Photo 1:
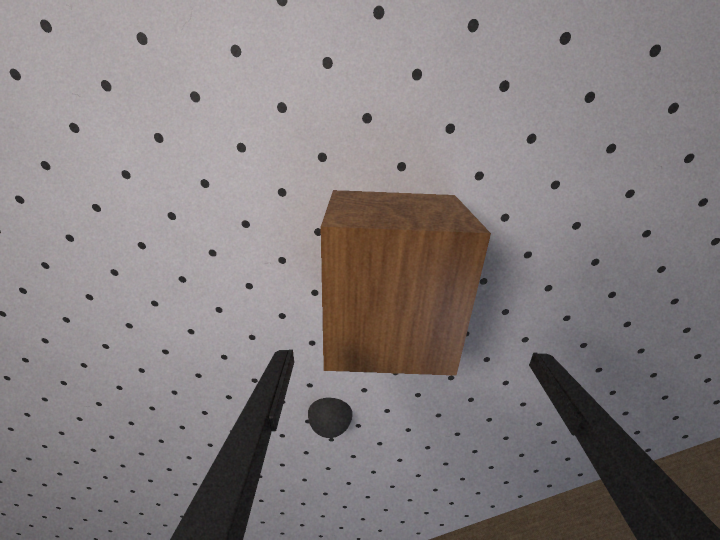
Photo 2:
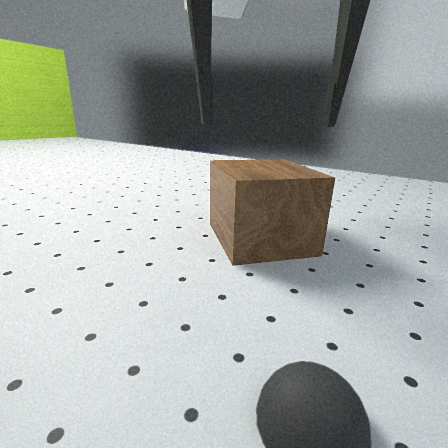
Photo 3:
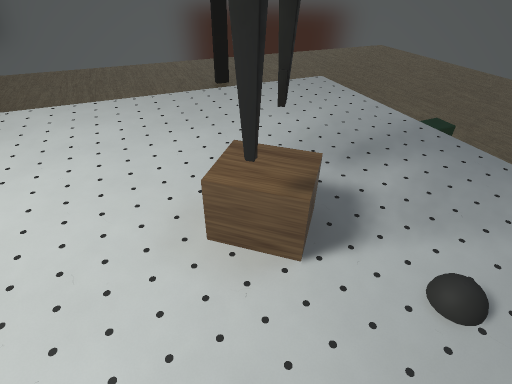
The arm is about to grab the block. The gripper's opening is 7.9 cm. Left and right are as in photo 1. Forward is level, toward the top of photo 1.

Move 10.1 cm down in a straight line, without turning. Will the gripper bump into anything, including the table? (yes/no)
yes
